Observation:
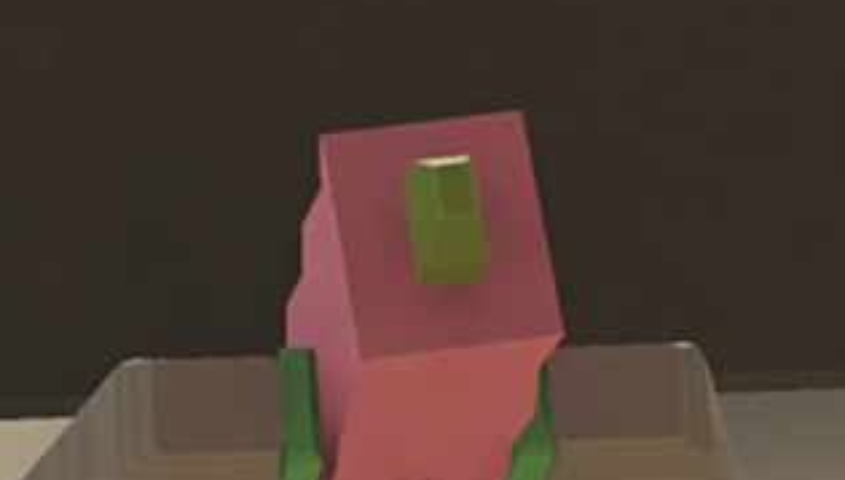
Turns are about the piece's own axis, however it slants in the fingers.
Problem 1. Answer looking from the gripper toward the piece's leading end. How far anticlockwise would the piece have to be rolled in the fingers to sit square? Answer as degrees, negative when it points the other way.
6
